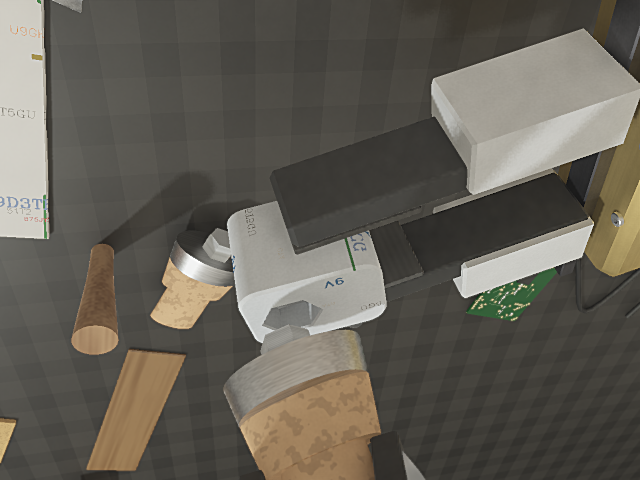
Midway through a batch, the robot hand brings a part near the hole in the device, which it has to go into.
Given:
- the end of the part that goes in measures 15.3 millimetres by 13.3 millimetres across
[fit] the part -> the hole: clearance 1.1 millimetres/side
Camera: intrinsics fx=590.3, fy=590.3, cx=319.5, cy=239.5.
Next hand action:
Tilt the part's tail end 7° left, pivoting on its tip. Roll it 6° clockwise, as seen from its tail end. Shift the part 3.7 mm right. Then slide it straight in.
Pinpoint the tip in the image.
(283, 338)
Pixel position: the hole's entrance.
(292, 317)
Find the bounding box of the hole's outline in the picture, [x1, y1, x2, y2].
[264, 302, 320, 331]
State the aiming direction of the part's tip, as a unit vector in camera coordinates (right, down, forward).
[-0.31, -0.74, 0.60]
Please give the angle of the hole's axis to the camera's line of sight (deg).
60°
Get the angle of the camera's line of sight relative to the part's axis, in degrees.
61°
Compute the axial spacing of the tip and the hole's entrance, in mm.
6.0 mm
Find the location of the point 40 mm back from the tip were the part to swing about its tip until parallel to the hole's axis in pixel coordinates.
(309, 479)
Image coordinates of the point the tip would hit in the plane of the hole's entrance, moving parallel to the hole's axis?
(280, 320)
